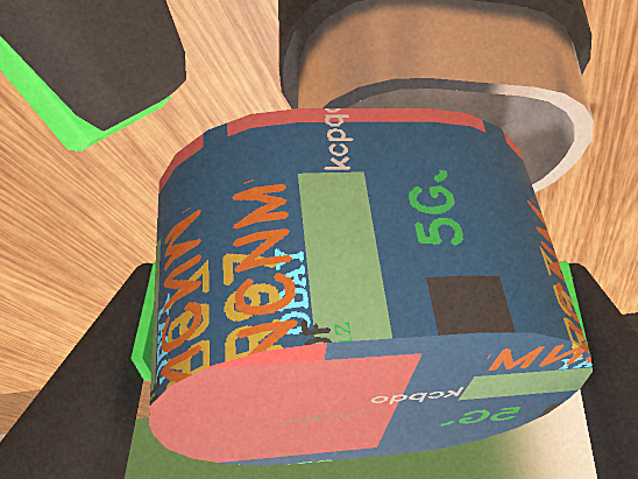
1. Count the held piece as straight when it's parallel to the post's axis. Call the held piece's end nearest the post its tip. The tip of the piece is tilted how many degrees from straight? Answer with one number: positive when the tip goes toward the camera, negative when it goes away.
-7°
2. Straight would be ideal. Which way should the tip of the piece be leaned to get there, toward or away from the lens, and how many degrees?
Toward the lens, 7°
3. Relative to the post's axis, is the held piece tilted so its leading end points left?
yes
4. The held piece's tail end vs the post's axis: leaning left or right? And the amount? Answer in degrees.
right, 5°
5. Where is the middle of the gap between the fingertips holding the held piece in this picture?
(360, 273)
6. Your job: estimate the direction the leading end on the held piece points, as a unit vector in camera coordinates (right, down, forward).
[-0.13, -0.84, 0.53]
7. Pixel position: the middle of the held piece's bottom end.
(345, 208)
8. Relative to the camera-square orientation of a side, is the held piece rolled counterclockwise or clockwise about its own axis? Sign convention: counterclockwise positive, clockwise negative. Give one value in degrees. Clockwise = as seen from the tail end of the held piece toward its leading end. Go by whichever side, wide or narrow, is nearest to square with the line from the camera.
-11
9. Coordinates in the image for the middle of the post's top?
(444, 153)
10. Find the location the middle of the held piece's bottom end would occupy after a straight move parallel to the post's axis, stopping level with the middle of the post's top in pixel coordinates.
(341, 142)
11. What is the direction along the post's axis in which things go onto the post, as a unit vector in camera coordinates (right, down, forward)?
[-0.06, -0.91, 0.42]
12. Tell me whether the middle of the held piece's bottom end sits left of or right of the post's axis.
left
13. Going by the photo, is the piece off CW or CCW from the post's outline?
It's off 3° CCW.
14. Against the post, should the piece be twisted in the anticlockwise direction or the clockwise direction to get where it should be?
clockwise
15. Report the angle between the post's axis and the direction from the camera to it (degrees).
57°
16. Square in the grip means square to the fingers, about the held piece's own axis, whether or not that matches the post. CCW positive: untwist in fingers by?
+7°
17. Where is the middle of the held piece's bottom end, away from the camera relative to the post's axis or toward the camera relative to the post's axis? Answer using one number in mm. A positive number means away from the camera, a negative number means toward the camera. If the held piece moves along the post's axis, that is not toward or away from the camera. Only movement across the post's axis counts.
-6.3
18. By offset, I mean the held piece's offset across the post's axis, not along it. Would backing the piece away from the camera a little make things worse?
No
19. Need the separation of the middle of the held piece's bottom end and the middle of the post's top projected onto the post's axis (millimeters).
11.8 mm
